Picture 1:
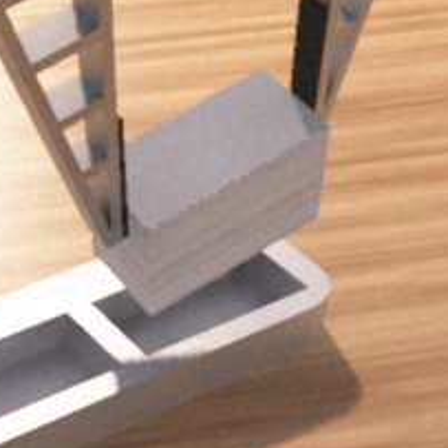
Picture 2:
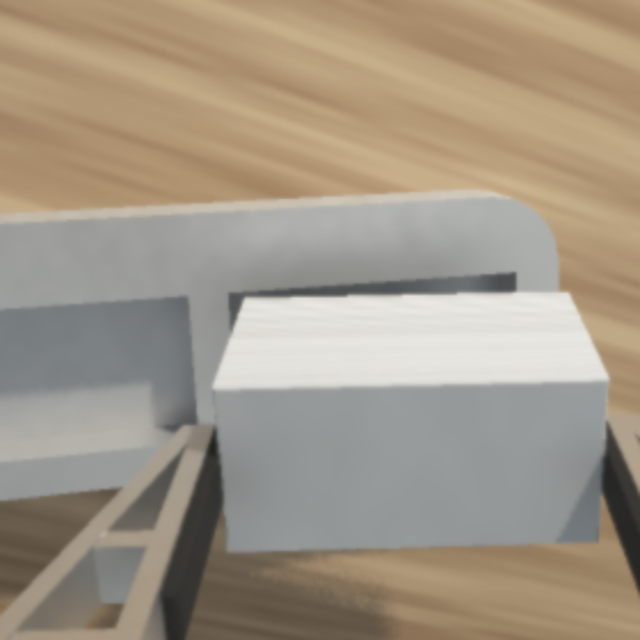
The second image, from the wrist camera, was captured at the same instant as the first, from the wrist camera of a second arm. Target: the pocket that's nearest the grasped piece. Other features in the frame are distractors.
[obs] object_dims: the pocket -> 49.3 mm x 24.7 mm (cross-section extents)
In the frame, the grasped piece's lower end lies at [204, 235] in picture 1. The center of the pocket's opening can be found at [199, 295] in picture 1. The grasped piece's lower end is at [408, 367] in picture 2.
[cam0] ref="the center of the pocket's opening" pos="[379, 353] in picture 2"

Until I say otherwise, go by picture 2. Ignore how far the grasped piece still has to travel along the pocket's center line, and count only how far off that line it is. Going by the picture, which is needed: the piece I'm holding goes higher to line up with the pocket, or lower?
lower

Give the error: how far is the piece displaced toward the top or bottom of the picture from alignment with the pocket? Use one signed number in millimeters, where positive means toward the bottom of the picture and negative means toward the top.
-1.9 mm

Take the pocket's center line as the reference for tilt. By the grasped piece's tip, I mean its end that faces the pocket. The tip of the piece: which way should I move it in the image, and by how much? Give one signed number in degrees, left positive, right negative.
11°

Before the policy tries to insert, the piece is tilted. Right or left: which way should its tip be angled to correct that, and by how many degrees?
Left, 11 degrees

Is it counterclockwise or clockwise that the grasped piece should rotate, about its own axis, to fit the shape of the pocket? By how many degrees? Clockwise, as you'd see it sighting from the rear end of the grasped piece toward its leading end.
0°

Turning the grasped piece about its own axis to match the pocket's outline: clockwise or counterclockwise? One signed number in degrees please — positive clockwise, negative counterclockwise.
0

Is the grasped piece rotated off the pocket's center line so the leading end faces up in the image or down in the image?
up

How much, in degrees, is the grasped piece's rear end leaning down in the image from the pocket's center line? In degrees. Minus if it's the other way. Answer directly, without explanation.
10

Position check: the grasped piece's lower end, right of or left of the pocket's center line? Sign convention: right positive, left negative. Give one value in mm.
1.5

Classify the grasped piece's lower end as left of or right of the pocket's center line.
right

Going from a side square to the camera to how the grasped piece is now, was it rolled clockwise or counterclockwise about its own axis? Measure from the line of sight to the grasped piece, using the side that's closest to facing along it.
clockwise
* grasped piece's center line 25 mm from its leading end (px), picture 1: [207, 159]
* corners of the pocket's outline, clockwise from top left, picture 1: [88, 302], [246, 239], [309, 287], [146, 356]
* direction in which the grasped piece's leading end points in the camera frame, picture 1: [0.10, 0.50, 0.86]
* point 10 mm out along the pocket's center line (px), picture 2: [391, 369]
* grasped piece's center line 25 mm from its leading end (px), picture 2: [412, 450]
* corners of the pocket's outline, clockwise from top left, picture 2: [227, 293], [516, 272], [517, 408], [237, 437]
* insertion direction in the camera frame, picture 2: [-0.23, -0.18, 0.96]
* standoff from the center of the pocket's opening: 15.7 mm
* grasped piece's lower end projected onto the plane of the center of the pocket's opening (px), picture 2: [387, 341]
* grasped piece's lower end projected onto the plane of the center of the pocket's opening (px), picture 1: [199, 289]

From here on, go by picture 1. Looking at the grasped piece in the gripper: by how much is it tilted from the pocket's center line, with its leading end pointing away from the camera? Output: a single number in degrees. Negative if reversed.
15
